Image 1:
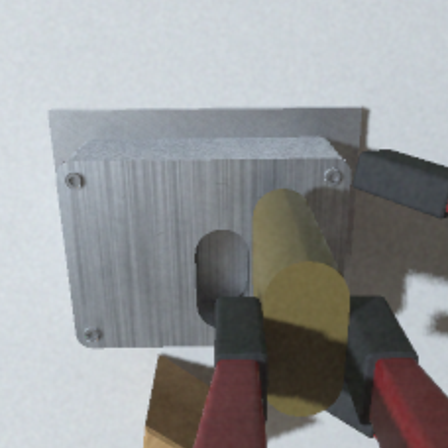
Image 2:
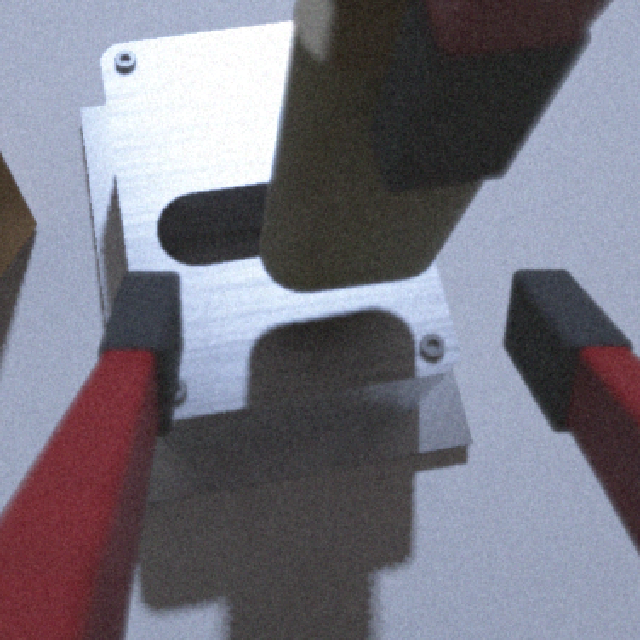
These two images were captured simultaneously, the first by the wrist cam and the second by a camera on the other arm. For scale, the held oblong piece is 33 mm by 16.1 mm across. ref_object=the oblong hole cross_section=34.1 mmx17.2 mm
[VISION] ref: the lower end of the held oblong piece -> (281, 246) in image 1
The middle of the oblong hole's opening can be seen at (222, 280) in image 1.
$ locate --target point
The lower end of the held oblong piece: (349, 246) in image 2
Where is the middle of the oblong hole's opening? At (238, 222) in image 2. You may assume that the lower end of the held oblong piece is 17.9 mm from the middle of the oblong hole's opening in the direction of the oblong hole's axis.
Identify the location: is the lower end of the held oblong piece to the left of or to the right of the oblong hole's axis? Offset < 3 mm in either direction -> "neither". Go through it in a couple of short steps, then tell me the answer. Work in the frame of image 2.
Tip at (349, 246), oblong hole at (238, 222)
Gap along the axis ≈ 17.9 mm
Pushed straight in, it lands at (337, 283)
Its miss has a component of 107.2 px to the right
Scale that way ≈ 4.89 px/mm
Offset = 107.2 / 4.89 = 21.9 mm
=> right
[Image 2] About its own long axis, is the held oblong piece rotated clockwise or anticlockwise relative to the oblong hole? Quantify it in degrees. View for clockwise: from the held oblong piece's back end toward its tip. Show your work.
Across its tip, its midline runs from (261, 258) to (435, 235)
Matched to the oblong hole, that would run from (261, 258) to (434, 234)
So it's rolled about 1° clockwise
=> clockwise, 1 degree
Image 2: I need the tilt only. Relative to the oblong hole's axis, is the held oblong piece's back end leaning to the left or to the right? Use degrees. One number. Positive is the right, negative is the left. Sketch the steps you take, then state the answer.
Tip at (349, 246)
20 mm back along its center line: (370, 192)
If it were straight, that would be at (366, 194)
The difference has a component of 3.3 px to the right
At about 6.33 px/mm, that's 3.3 / 6.33 = 0.5 mm
Its back end leans asin(0.5 / 20) = 1° that way, so its tip points to the left
=> +1
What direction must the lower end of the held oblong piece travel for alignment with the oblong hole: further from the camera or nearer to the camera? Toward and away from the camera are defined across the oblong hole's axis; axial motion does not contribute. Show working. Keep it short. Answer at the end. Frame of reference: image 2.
Image 2: tip at (349, 246), oblong hole at (238, 222)
Image 1: tip at (281, 246), oblong hole at (222, 280)
Let g be the gap along the axis, d the offset away from image 2's camera, and s the offset to the right in image 2
s ≈ 21.9 mm
In image 2 it looks -3.9 mm out along the axis: 0.44 g + 0.89 d - 0.13 s = -3.9
In image 1 it looks -9.5 mm out along the axis: 0.38 g - 0.29 d - 0.88 s = -9.5
Solving: g = 18.0 mm, d = -10.1 mm
=> further
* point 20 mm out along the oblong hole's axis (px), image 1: (222, 307)
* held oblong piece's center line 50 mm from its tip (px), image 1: (298, 319)
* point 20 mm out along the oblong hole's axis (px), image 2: (239, 174)
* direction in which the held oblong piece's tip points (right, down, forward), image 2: [-0.07, 0.38, 0.92]
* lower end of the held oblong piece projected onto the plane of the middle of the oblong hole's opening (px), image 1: (276, 227)
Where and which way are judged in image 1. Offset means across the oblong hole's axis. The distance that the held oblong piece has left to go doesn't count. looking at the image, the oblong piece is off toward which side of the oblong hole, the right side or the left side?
the right side
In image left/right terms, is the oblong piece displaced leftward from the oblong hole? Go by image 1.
No
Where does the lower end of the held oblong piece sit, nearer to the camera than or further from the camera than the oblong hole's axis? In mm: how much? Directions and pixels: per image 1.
nearer, 15.5 mm
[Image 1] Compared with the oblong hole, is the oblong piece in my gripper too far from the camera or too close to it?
It's too close to the camera.
